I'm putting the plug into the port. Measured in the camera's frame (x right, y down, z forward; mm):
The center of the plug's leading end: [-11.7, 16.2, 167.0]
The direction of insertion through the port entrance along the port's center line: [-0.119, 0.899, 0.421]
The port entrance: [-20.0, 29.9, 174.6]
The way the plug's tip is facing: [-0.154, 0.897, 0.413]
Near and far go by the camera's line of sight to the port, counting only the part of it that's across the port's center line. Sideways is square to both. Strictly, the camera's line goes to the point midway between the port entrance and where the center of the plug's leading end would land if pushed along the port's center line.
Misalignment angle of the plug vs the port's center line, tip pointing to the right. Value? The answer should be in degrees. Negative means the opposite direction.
-2
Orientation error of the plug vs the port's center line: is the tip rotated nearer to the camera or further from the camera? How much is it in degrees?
0°
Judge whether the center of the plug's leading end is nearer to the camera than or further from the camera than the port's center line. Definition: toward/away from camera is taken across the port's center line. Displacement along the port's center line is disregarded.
Nearer
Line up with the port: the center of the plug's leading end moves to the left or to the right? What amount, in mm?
Left, 6 mm
